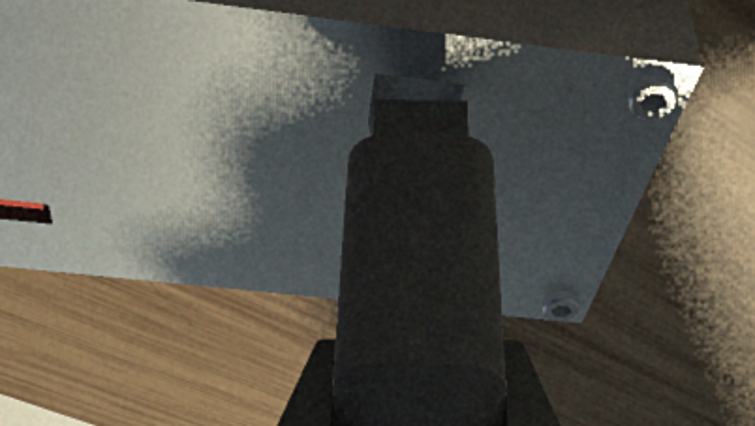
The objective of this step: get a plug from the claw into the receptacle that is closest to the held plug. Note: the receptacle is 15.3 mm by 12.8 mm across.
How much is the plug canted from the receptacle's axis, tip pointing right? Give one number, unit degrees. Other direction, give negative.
-0.1
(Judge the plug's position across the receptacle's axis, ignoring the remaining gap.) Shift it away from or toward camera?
Away
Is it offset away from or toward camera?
Toward
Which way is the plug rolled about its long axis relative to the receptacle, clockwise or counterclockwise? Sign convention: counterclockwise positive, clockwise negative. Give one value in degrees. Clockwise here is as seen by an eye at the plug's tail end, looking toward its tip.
8.4
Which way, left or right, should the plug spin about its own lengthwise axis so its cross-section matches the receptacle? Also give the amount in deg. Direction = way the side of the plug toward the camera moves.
Right, 8.4°
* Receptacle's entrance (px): [412, 119]
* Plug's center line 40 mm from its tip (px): [419, 377]
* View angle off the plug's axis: 42.4°
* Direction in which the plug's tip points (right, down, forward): [0.01, -0.81, 0.59]
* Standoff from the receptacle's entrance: 8.1 mm
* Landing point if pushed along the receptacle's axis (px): [421, 101]
